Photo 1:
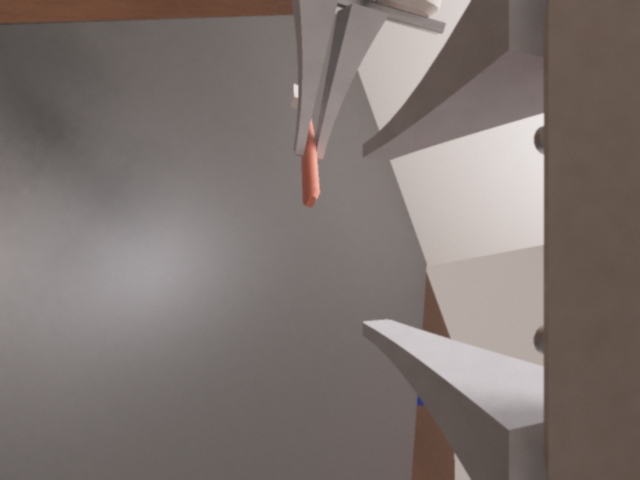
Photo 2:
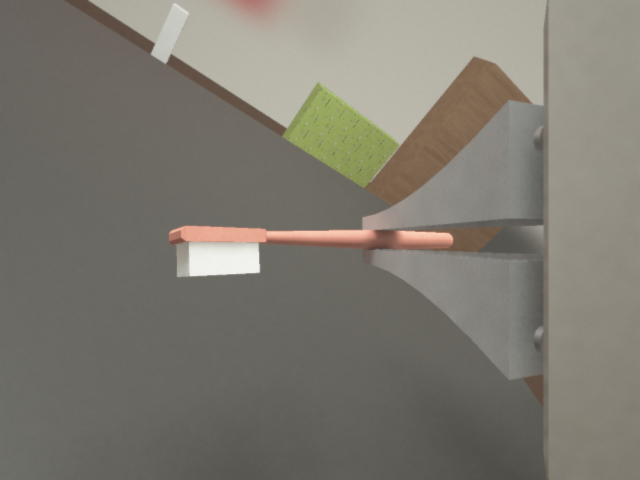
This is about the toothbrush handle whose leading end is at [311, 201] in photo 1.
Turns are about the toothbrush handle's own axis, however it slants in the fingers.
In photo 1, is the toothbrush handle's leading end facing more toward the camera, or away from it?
toward
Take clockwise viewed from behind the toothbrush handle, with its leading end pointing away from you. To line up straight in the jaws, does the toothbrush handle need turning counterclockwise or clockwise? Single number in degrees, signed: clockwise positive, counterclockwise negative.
+6
